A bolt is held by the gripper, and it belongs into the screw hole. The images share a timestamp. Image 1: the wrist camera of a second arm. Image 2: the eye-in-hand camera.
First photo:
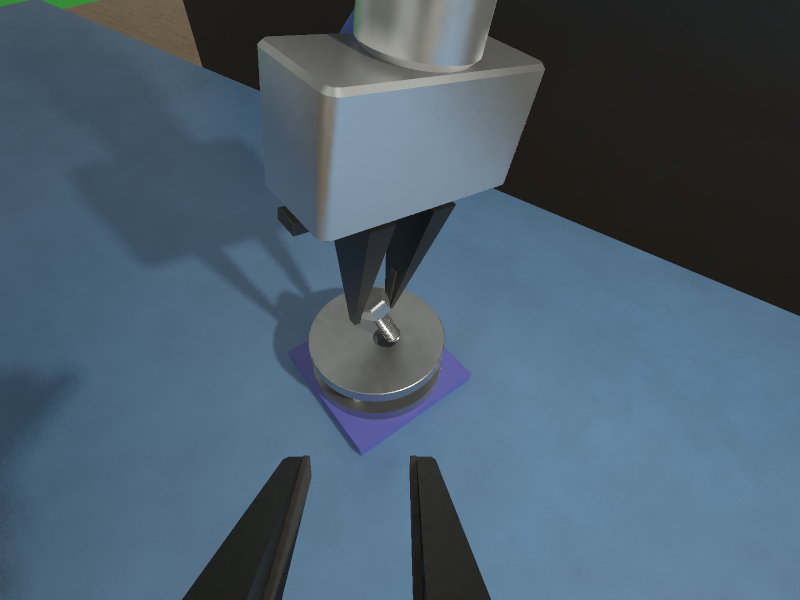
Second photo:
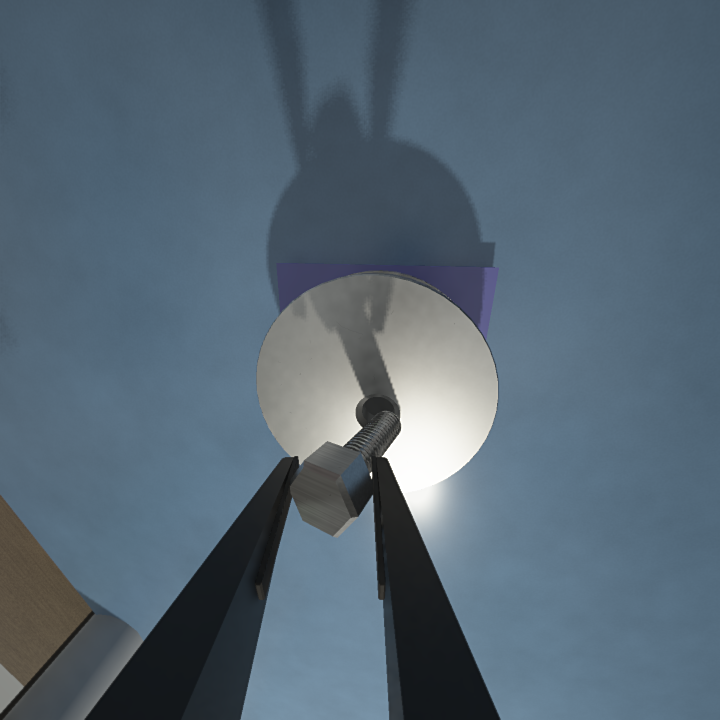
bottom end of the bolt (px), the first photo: x=393, y=335
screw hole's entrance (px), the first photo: x=385, y=337
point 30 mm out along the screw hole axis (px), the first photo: x=385, y=303
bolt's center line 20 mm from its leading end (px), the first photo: x=381, y=317
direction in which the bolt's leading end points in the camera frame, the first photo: [0.30, 0.54, 0.79]
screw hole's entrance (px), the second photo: x=377, y=414
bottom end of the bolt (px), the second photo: x=388, y=424
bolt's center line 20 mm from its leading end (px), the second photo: x=361, y=454
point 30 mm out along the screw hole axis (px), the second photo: x=366, y=480
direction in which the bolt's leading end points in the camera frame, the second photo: [0.45, -0.21, 0.87]
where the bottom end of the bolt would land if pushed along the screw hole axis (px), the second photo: x=388, y=421
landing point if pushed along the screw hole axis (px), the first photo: x=393, y=336
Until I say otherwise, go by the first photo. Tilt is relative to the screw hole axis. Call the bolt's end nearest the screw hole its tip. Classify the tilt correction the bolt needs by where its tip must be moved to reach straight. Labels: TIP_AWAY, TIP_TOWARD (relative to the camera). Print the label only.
TIP_TOWARD
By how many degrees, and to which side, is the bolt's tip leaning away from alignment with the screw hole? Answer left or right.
18 degrees, right
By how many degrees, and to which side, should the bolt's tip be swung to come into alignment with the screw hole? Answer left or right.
18 degrees, left
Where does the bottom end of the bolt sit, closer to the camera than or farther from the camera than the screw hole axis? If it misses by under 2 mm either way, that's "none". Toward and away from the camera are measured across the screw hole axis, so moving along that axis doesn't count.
none
